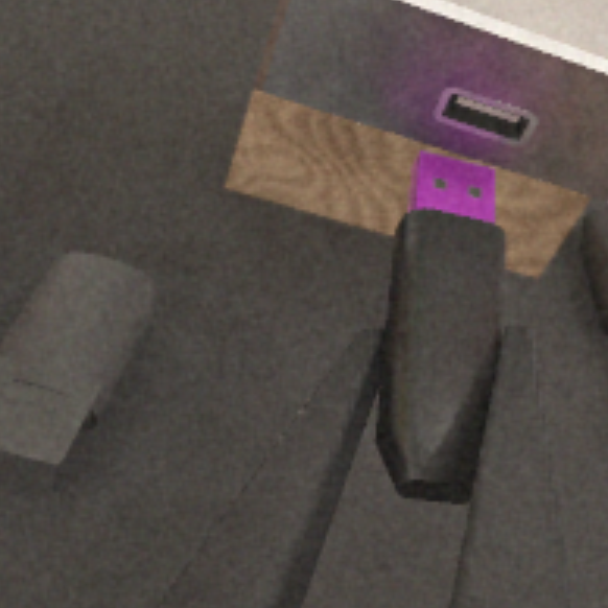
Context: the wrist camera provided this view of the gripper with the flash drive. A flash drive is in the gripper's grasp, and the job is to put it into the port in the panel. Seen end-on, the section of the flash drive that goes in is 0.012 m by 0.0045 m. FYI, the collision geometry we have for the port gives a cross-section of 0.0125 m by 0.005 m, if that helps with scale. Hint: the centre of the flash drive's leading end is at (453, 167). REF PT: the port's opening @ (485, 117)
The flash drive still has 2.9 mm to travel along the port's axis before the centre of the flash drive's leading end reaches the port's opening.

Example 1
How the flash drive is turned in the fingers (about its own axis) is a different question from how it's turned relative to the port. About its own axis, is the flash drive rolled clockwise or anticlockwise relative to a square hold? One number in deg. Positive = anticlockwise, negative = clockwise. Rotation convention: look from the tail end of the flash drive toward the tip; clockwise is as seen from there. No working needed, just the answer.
-29

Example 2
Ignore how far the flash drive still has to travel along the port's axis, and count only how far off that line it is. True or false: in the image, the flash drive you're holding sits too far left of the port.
True

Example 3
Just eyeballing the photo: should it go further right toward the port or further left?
It should go further right.

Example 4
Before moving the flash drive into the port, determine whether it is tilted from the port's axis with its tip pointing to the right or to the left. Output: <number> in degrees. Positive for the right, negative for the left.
-5

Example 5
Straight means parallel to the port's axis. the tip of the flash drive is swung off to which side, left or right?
left

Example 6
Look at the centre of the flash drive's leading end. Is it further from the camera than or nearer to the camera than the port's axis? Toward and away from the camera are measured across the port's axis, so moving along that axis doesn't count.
Further

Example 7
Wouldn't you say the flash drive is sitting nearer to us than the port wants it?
No

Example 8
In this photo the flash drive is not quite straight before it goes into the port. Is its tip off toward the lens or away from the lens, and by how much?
Toward the lens, 5°

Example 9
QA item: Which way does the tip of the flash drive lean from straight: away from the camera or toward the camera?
The tip leans 5° toward the camera.

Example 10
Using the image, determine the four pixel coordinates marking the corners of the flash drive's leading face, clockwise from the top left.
(420, 148), (495, 167), (485, 184), (410, 166)

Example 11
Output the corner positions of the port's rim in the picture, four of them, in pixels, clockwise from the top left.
(451, 92), (531, 119), (518, 141), (440, 115)

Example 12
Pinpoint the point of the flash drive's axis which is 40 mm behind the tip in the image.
(442, 415)

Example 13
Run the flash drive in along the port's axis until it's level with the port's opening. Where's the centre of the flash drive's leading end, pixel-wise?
(455, 154)
